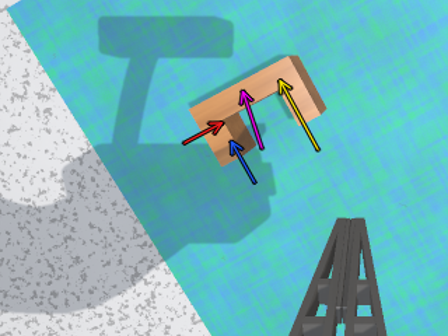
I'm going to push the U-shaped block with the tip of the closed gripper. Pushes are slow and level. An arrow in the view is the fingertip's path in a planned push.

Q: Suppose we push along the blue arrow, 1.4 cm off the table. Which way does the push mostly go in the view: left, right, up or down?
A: up

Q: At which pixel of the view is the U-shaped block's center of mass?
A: (258, 103)

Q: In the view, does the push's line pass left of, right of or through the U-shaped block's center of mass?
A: Left of it

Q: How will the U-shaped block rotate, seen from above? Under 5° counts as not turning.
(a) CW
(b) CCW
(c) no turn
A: a
